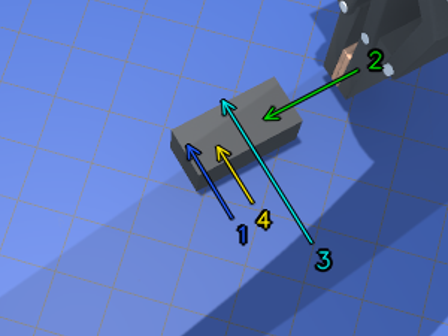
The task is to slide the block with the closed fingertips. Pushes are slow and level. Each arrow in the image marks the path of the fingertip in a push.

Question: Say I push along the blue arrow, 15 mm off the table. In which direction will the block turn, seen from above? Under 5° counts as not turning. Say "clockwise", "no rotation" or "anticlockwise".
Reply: clockwise
